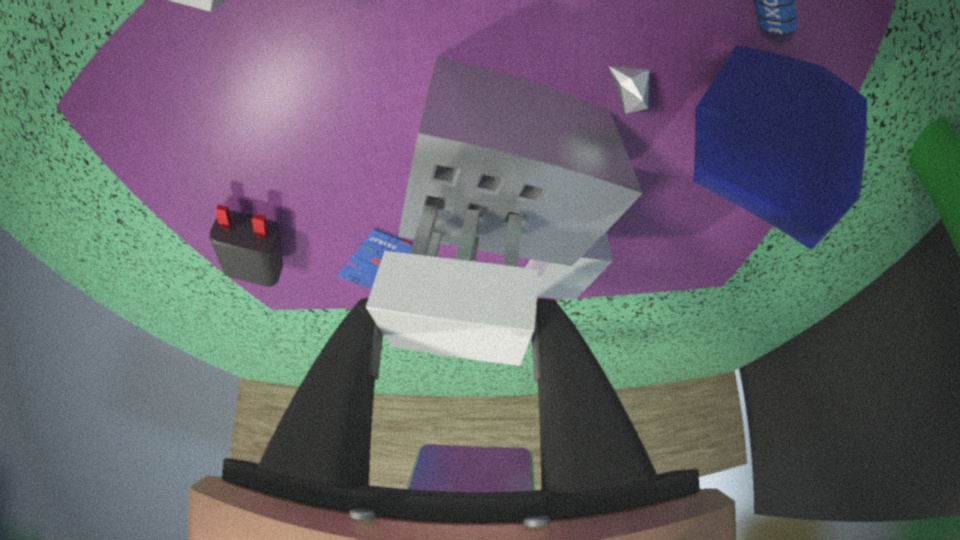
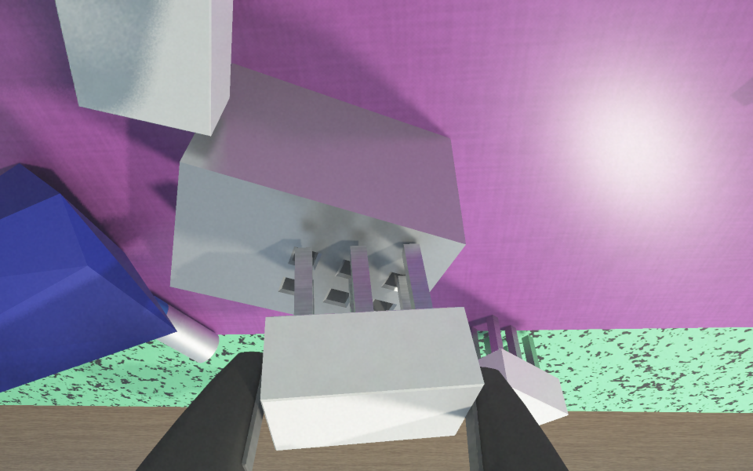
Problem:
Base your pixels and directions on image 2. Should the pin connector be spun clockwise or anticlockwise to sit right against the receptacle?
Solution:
clockwise
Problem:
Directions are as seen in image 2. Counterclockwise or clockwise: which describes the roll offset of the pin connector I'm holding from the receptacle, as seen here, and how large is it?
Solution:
Counterclockwise, 17°.
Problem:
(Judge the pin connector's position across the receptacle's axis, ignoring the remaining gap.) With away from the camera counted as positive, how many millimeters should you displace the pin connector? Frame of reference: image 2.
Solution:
10.1 mm
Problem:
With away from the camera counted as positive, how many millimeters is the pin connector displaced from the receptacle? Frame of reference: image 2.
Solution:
-10.1 mm
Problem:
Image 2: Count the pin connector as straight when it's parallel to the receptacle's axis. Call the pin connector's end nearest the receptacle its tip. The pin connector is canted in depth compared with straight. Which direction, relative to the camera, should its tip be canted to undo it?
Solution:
Away from the camera
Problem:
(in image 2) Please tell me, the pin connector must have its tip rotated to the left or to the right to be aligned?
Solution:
To the right.
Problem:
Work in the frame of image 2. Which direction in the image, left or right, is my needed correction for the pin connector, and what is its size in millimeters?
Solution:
Left, 2.5 mm
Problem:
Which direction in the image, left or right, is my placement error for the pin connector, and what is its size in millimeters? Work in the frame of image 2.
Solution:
Right, 2.5 mm
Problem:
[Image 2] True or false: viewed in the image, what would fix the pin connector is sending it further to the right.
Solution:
False
